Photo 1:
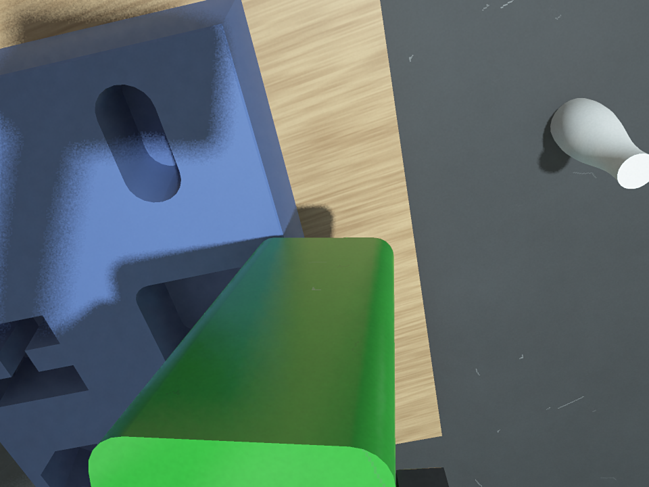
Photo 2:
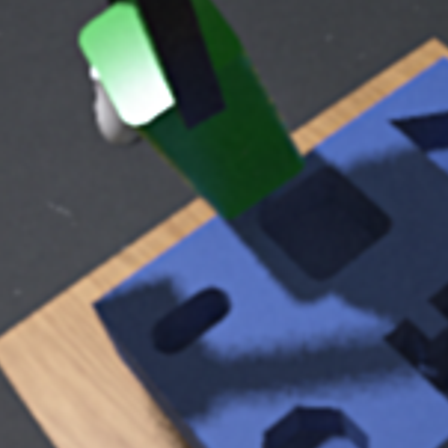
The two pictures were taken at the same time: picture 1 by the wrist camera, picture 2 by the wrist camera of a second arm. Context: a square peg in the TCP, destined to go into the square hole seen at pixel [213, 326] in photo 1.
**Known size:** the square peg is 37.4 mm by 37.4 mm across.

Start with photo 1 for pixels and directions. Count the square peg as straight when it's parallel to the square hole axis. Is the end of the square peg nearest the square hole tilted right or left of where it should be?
right

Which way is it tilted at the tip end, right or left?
right

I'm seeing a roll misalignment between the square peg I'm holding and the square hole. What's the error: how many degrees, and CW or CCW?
9.3° CW

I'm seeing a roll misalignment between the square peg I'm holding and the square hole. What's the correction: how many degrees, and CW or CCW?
9.3° CCW

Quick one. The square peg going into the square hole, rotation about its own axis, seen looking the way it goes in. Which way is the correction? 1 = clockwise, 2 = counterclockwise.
2

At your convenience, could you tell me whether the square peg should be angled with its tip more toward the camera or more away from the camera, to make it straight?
Toward

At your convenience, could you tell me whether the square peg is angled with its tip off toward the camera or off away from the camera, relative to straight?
Away

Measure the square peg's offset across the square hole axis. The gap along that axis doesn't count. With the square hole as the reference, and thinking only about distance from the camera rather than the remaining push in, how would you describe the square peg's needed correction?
Further from the camera

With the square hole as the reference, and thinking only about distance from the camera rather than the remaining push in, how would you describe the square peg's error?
Closer to the camera than the target

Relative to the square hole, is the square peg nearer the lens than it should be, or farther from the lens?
Nearer

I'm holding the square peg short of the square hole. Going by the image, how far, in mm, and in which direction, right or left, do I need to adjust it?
32.1 mm, left

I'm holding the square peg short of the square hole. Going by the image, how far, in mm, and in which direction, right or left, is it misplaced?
32.1 mm, right

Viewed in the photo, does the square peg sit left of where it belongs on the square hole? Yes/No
No
